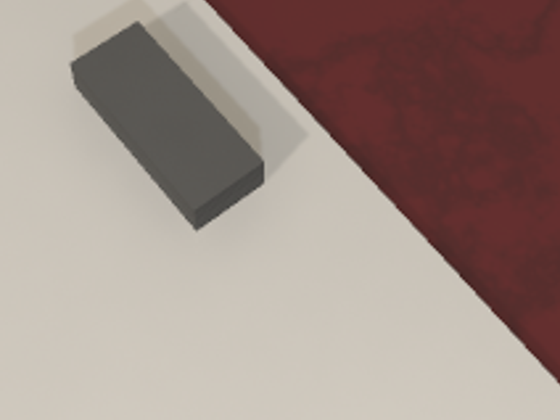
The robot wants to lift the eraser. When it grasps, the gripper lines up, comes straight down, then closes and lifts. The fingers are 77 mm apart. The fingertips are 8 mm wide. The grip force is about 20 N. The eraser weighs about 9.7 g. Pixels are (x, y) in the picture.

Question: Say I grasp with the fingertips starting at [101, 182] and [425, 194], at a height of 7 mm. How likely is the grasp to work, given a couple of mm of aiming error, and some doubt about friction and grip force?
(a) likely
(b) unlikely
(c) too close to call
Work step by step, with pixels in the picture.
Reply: Way in: clear.
The fingers overlap it by 4 mm from their tips.
They meet a corner or a slope.
That's too steep for friction to hold.
Answer: b
